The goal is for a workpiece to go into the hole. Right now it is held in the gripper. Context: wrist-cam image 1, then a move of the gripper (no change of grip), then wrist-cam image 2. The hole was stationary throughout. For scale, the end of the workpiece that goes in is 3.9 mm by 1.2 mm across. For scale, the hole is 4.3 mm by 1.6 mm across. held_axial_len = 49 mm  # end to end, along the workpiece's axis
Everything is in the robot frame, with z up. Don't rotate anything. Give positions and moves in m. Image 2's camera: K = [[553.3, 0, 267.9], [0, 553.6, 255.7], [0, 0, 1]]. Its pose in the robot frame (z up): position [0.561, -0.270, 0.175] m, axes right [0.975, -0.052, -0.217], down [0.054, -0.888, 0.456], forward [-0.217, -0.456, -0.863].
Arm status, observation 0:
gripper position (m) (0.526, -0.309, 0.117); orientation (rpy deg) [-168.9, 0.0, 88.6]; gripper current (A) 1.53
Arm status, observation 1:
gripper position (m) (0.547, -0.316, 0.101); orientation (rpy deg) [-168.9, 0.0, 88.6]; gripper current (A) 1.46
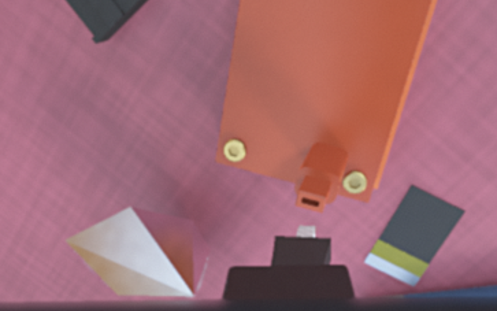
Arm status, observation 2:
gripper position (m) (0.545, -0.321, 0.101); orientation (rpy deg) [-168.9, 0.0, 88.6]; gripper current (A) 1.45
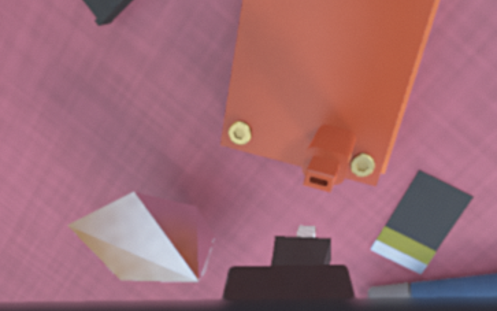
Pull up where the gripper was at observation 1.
(0.547, -0.316, 0.101)
